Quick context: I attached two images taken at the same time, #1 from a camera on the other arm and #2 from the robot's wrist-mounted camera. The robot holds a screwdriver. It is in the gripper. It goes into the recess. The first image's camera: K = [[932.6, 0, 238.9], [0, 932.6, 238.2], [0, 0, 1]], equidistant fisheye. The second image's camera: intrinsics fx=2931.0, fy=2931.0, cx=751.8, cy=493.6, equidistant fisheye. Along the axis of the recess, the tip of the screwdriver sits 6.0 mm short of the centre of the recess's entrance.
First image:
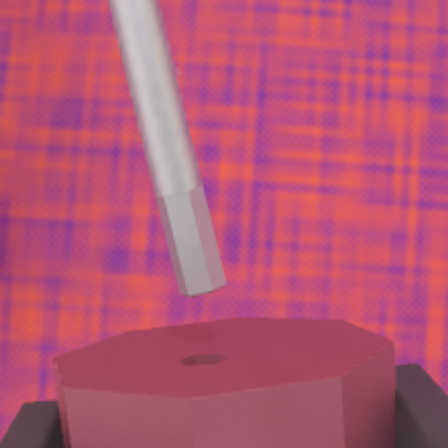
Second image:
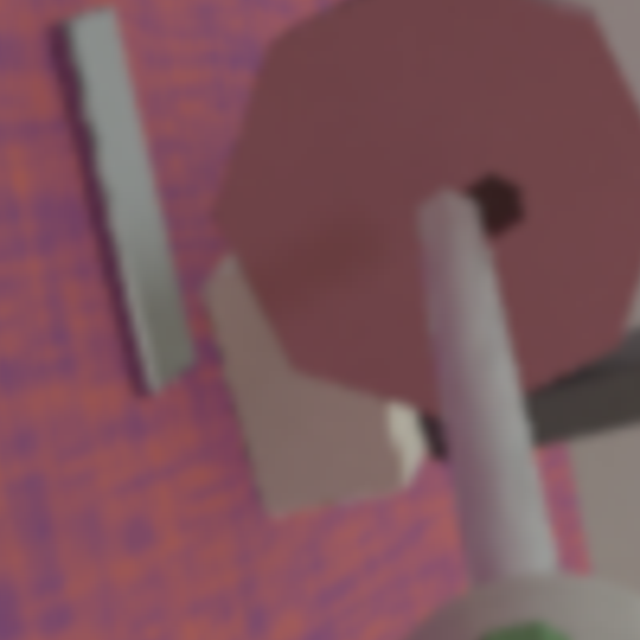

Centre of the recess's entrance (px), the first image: (203, 359)
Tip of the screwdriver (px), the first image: (203, 291)
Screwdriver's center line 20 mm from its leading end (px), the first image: (154, 88)
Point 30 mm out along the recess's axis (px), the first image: (177, 38)
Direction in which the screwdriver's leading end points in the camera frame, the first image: [0.23, 0.96, 0.14]
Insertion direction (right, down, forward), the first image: [0.08, 0.99, 0.10]
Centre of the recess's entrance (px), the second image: (493, 205)
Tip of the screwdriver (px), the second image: (447, 219)
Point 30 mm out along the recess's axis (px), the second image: (491, 266)
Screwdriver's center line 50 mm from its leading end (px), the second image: (493, 469)
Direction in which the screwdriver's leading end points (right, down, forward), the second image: [-0.15, -0.36, 0.92]
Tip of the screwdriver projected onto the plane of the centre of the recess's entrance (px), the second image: (449, 208)
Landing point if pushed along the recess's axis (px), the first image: (209, 351)
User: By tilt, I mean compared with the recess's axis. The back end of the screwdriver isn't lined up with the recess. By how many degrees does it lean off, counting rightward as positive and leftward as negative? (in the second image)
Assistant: +4°
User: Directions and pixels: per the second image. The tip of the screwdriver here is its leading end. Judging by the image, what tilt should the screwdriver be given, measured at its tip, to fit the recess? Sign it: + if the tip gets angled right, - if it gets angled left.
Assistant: 4°
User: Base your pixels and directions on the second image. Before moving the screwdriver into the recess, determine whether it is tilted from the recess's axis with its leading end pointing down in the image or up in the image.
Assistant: Up
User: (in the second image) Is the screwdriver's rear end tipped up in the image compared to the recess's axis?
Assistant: No
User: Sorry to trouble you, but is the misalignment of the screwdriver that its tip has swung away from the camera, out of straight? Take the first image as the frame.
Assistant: Yes
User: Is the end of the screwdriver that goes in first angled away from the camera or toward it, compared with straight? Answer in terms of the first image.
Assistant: away
